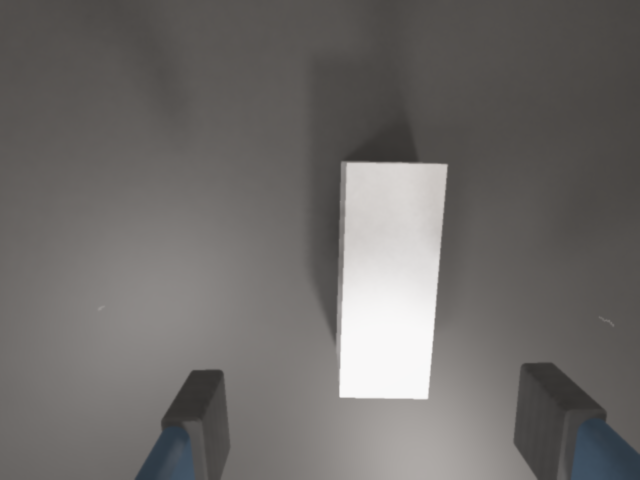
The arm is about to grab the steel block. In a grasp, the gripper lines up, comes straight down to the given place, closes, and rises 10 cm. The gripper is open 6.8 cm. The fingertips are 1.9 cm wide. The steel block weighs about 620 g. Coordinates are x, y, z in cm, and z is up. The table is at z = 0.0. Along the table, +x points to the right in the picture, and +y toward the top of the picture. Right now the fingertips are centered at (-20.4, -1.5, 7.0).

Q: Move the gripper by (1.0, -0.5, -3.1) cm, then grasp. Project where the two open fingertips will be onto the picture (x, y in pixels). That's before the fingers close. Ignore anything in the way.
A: (283, 360) and (496, 356)

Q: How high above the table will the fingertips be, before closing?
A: 3.8 cm

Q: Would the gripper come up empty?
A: Yes
